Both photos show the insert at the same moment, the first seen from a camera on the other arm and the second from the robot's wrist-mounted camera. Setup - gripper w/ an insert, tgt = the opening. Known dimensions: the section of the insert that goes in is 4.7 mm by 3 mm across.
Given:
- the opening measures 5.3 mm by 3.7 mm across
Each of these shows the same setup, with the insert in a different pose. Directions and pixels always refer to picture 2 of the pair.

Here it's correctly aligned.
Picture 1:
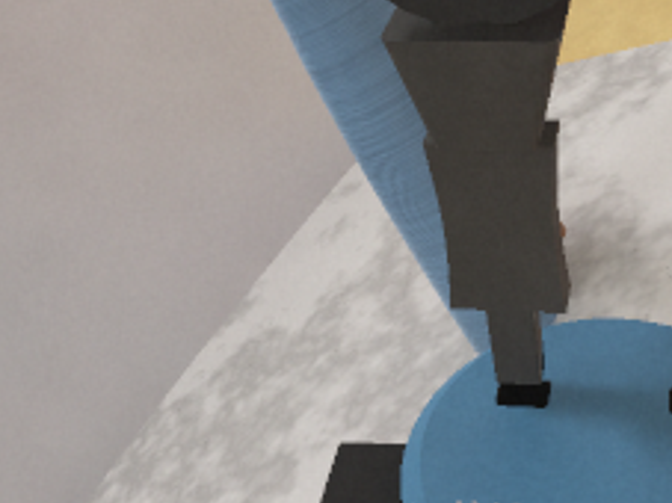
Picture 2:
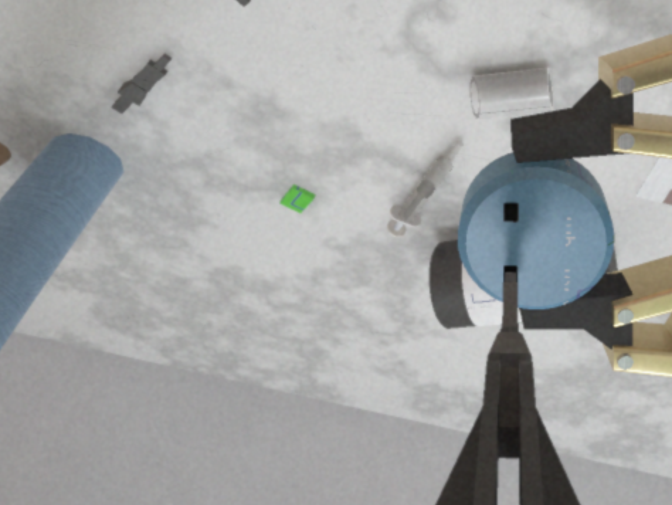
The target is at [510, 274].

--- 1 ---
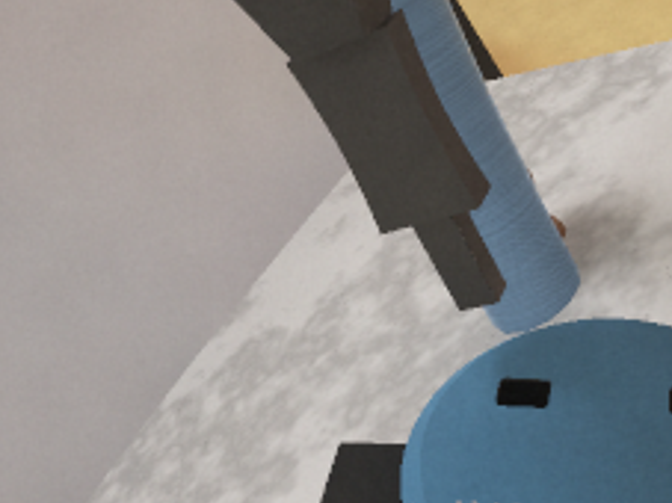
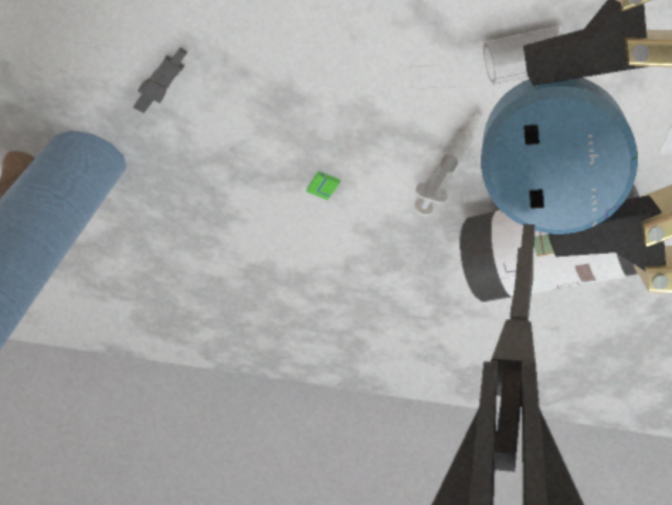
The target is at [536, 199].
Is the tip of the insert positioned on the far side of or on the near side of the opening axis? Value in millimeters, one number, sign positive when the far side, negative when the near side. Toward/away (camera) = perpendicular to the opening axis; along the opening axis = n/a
+3.5
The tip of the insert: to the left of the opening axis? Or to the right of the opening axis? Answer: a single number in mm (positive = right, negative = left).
-2.4
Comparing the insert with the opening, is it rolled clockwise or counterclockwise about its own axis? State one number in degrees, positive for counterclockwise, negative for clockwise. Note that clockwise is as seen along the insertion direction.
-5
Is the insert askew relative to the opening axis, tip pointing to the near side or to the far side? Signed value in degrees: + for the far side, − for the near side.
-22
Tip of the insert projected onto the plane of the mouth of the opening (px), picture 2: [528, 211]

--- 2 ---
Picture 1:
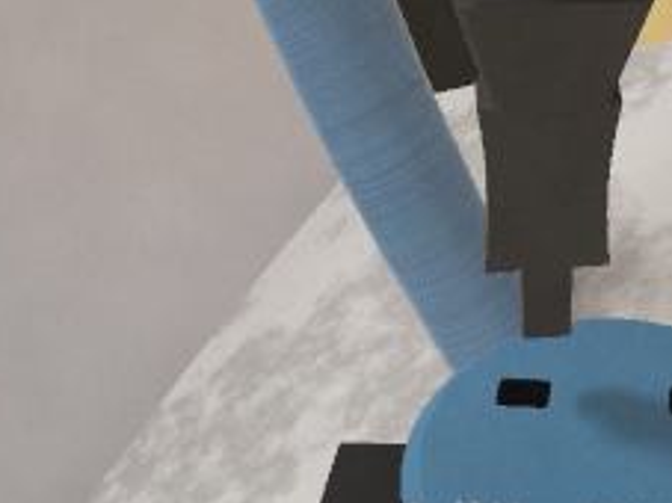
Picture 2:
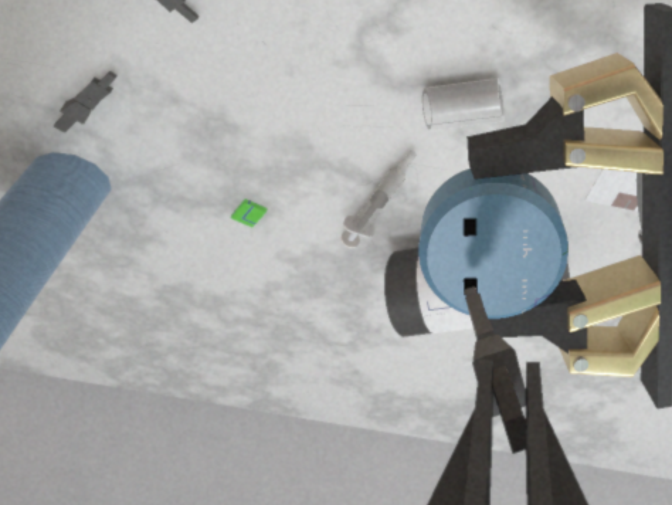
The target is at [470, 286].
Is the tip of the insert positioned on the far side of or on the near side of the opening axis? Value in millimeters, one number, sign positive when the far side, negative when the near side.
-3.1
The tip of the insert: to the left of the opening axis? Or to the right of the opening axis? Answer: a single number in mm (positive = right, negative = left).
+0.1
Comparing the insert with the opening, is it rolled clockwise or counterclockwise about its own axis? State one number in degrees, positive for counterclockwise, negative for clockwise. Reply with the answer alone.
+13
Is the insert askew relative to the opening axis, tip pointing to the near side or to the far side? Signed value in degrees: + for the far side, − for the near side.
+5
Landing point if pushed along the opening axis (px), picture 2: [470, 276]

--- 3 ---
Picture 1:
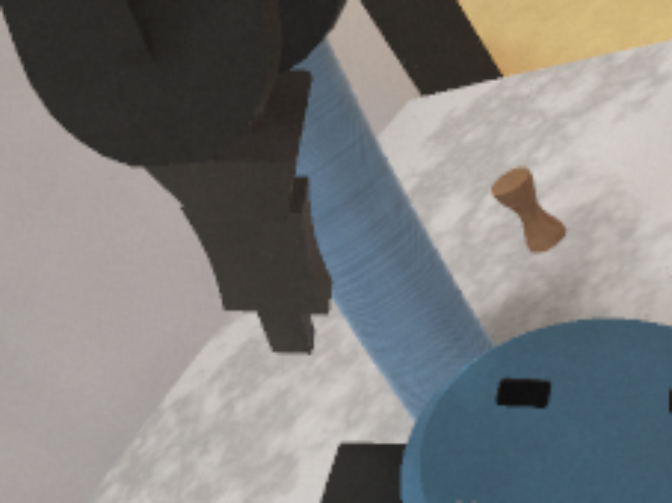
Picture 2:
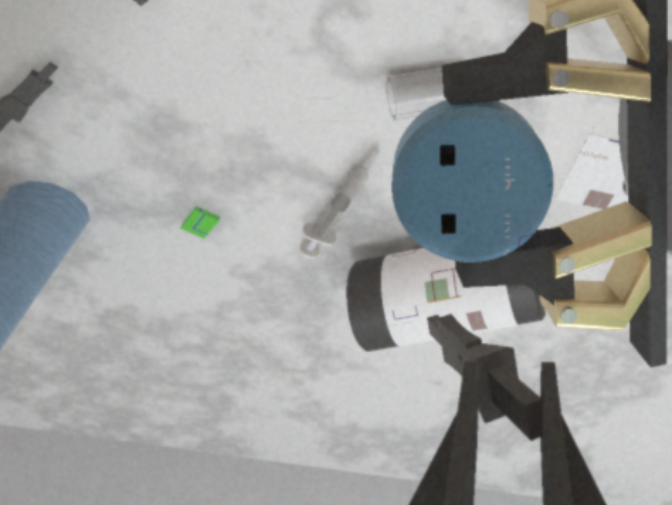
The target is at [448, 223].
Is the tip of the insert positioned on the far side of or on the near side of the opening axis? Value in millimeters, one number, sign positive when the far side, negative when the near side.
+26.3
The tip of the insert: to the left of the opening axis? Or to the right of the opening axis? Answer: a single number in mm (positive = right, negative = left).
-6.2
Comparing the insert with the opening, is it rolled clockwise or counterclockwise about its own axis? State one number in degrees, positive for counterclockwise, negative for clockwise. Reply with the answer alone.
+7
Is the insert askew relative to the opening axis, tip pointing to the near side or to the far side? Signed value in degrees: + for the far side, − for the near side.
+9
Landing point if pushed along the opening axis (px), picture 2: [433, 321]
